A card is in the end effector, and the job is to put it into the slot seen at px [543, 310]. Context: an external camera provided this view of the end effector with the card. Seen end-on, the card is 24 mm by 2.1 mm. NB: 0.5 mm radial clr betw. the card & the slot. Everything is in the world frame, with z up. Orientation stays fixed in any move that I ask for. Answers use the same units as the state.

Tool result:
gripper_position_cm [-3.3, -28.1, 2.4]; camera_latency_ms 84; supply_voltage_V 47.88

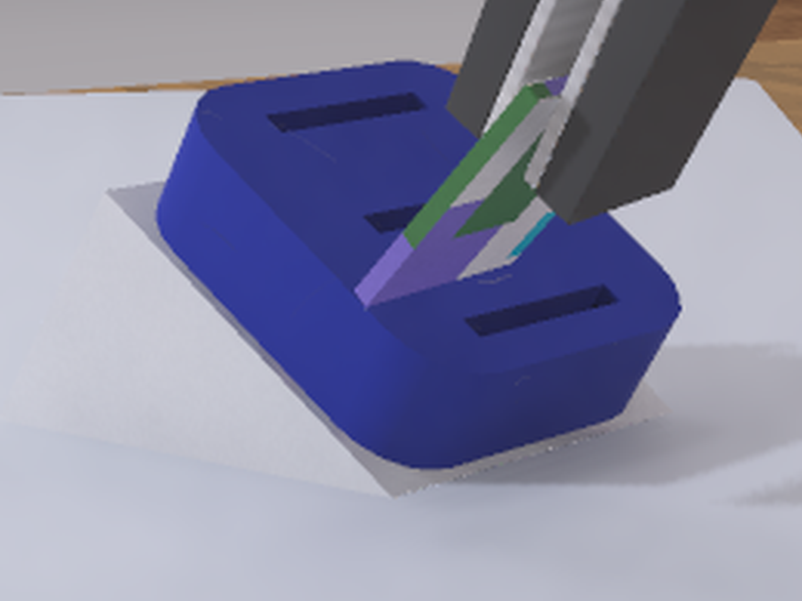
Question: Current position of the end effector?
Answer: [-3.3, -28.1, 2.4]
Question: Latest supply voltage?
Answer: 47.88 V
